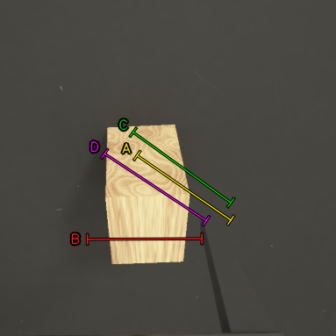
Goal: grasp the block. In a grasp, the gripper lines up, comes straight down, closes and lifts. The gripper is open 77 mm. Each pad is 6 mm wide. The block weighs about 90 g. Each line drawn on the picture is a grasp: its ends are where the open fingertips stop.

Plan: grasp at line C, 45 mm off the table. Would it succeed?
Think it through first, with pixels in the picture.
Open fingertips: (133, 132) and (230, 202)
Way in: clear.
The fingers overlap it by 19 mm from their tips.
They only catch its edge, so the first finger pushes it aside.
Answer: No.
